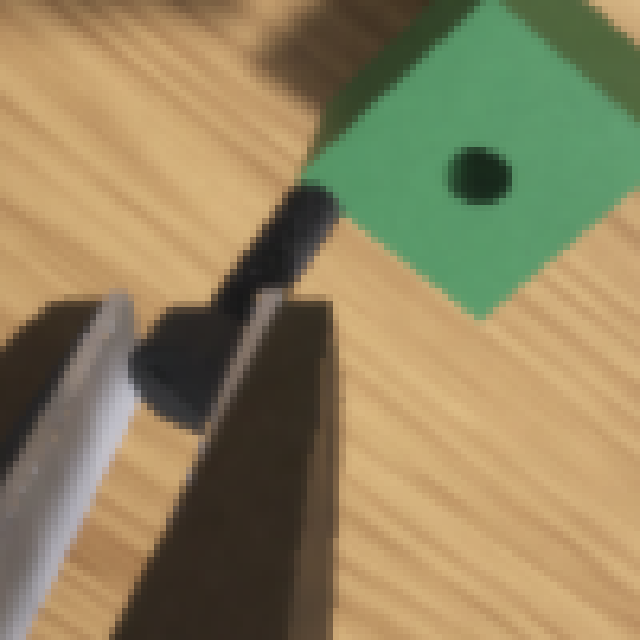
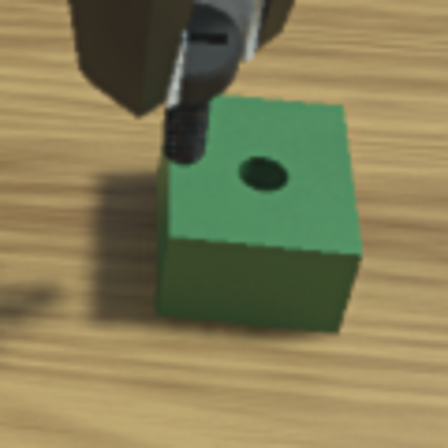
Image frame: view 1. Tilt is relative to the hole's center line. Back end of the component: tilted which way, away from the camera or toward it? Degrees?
Away from the camera, 14°
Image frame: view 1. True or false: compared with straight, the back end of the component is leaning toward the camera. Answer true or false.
false
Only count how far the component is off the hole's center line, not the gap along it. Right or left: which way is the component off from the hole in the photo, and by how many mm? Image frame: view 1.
Left, 12.5 mm
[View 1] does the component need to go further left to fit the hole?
no
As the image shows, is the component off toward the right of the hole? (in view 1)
No
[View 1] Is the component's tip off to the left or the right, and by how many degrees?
The right, 12°
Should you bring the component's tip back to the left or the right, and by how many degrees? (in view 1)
The left, 12°
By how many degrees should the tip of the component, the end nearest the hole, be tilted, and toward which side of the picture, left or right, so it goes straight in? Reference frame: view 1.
12° to the left
